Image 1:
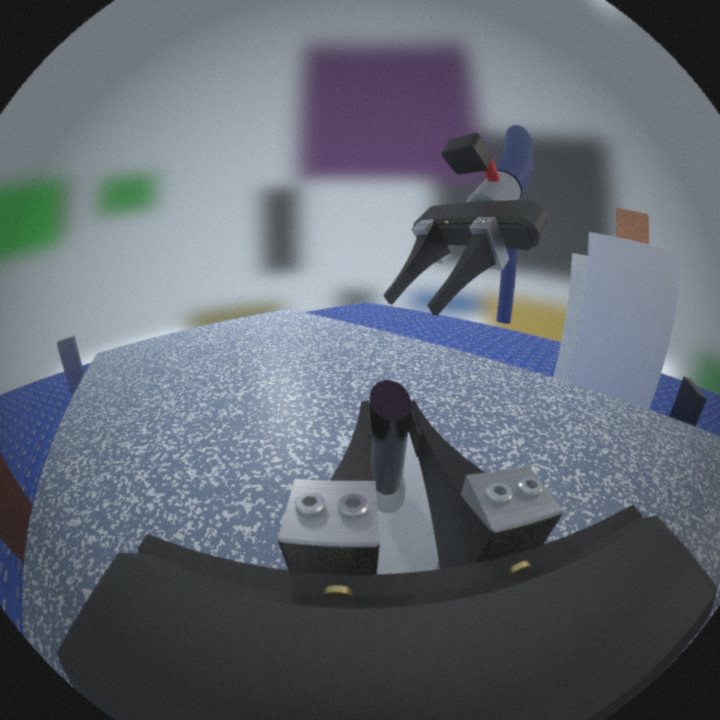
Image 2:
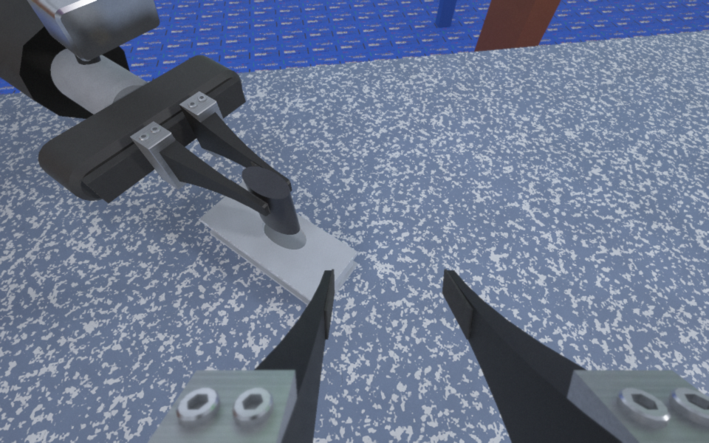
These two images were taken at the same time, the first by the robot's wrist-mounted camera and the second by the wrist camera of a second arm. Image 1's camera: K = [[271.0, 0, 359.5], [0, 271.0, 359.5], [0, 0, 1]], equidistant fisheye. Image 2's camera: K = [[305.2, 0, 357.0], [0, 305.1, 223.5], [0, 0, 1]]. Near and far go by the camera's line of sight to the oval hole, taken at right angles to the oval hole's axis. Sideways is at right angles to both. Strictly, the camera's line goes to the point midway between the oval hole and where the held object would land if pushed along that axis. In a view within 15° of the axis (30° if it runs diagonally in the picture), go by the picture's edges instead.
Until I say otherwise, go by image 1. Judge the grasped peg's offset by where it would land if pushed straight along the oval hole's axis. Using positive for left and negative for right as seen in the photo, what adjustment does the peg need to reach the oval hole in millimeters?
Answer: -1.1 mm
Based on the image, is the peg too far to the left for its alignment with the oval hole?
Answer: Yes
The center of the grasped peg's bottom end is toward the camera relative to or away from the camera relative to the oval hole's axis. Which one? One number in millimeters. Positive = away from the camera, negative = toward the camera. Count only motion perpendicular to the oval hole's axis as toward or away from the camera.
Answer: -2.1
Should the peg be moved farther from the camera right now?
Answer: Yes
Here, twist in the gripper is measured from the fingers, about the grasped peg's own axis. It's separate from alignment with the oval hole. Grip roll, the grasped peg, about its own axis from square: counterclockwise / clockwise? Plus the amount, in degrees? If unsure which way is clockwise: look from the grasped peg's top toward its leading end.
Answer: clockwise, 1.3°
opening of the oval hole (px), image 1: [386, 485]
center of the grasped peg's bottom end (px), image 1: [385, 469]
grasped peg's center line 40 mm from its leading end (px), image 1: [389, 403]
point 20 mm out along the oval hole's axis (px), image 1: [388, 459]
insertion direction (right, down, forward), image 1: [0.00, 0.94, 0.35]
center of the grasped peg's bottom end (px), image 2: [279, 219]
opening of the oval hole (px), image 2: [284, 232]
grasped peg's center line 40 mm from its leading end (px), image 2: [266, 185]
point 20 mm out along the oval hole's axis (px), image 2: [278, 218]
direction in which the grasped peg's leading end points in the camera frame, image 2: [-0.01, 0.53, 0.85]
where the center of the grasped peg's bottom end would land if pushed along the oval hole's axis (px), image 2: [283, 230]
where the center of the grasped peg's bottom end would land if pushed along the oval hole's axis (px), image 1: [384, 487]
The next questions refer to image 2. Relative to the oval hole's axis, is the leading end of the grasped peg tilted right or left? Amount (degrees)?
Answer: 0.0°
